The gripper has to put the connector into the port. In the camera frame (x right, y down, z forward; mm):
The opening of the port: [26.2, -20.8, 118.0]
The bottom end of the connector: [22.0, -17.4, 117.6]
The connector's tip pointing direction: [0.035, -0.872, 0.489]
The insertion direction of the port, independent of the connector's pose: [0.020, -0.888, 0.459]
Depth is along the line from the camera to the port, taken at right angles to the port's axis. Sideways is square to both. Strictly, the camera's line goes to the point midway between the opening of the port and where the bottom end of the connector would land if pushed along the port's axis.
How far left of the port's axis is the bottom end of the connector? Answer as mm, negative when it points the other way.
4
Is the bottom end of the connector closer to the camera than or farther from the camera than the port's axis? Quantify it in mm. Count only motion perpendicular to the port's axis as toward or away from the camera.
0 mm
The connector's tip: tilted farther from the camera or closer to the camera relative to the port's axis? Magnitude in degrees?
farther, 2°
